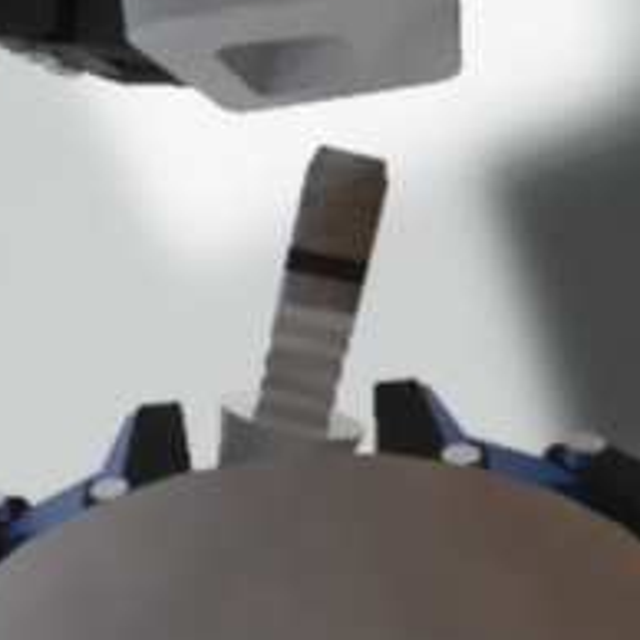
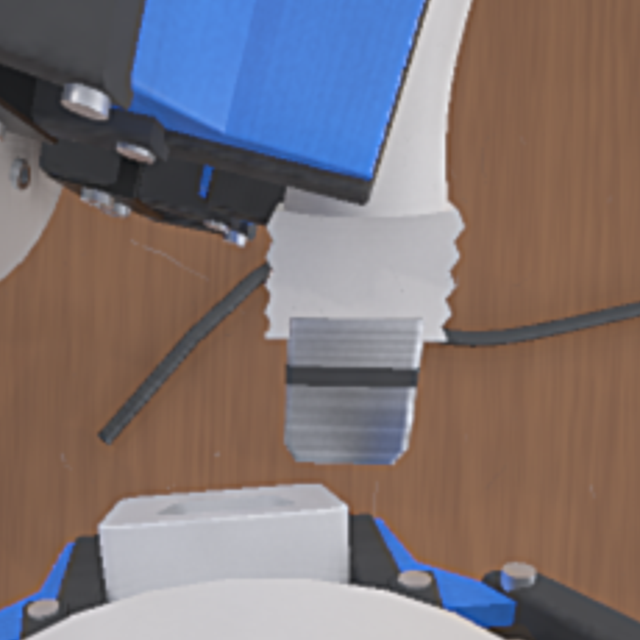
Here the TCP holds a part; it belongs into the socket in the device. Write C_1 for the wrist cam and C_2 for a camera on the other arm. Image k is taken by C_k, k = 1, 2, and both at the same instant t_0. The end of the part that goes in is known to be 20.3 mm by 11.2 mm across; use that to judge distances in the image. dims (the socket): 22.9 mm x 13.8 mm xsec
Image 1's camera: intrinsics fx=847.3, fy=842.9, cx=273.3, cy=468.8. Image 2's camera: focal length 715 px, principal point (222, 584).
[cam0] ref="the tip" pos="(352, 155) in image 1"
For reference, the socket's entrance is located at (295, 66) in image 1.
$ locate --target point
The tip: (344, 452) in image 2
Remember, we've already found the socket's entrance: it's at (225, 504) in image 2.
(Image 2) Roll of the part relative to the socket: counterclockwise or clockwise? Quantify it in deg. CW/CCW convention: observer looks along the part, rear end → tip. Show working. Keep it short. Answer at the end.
Across its tip, its midline runs from (296, 450) to (392, 454)
Matched to the socket, that would run from (296, 453) to (391, 451)
So it's rolled about 9° clockwise
=> clockwise, 9 degrees
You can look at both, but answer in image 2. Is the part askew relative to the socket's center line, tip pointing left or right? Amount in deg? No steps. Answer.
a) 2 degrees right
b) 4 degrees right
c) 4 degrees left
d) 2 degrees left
c
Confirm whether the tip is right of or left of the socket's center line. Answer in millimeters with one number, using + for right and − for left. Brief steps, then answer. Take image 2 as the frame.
Tip at (344, 452), socket at (225, 504)
Gap along the axis ≈ 6.8 mm
Pushed straight in, it lands at (345, 492)
Its miss has a component of 120.6 px right
Scale that way ≈ 5.84 px/mm
Offset = 120.6 / 5.84 = 20.7 mm
=> 20.7
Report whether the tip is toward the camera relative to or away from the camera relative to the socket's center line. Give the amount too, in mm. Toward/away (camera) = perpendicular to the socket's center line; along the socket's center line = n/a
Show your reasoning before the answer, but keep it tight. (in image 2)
Image 2: tip at (344, 452), socket at (225, 504)
Image 1: tip at (352, 155), socket at (295, 66)
Let g be the gap along the axis, d the offset away from image 2's camera, and s the offset to the right in image 2
s ≈ 20.7 mm
In image 2 it looks 7.2 mm out along the axis: 0.99 g + 0.15 d - 0.01 s = 7.2
In image 1 it looks 6.7 mm across the axis (right is positive): 1.0 d + 0.08 s = 6.7
Solving: g = 6.7 mm, d = 5.0 mm
=> away, 5.0 mm
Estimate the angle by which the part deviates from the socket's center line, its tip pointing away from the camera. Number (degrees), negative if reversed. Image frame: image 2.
19
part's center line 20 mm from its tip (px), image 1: (319, 298)
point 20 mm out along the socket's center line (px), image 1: (311, 247)
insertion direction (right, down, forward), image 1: [-0.10, -0.98, -0.18]
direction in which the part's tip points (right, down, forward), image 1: [0.21, -0.93, -0.29]
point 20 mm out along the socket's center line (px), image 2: (215, 382)
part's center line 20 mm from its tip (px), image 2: (353, 332)
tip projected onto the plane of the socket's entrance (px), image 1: (348, 102)
